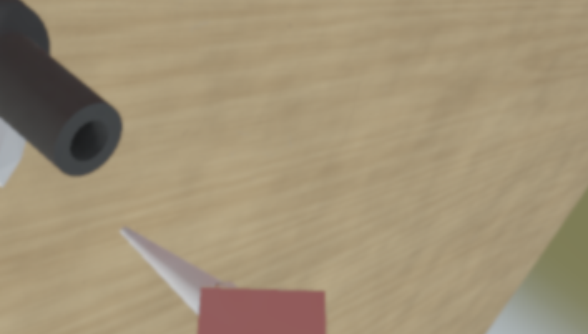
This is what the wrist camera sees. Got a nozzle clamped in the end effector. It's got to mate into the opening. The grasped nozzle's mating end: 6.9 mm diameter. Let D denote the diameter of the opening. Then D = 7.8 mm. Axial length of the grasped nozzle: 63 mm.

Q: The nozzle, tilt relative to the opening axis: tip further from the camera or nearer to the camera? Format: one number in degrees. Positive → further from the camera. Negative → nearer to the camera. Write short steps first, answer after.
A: Tip at (123, 229)
10 mm back along its center line: (163, 261)
If it were straight, that would be at (161, 263)
The difference has a component of 0.0 px nearer to the camera
At about 2.97 px/mm, that's 0.0 / 2.97 = 0.0 mm
Its tail end leans asin(0.0 / 10) = 0° that way
Answer: 0
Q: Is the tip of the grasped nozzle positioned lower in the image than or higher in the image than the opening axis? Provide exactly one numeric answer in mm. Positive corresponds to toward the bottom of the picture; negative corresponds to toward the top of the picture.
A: 7.6
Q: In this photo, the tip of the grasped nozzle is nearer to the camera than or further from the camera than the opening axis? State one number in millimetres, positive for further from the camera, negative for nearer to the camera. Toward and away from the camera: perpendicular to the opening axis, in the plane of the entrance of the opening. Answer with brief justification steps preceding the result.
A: Tip at (123, 229), opening at (89, 141)
Gap along the axis ≈ 9.3 mm
Pushed straight in, it lands at (89, 199)
Its miss has a component of 38.7 px further from the camera
Scale that way ≈ 3.77 px/mm
Offset = 38.7 / 3.77 = 10.3 mm
Answer: 10.3
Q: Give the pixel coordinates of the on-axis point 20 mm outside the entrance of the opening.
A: (170, 209)
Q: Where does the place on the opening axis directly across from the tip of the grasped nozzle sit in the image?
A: (126, 171)
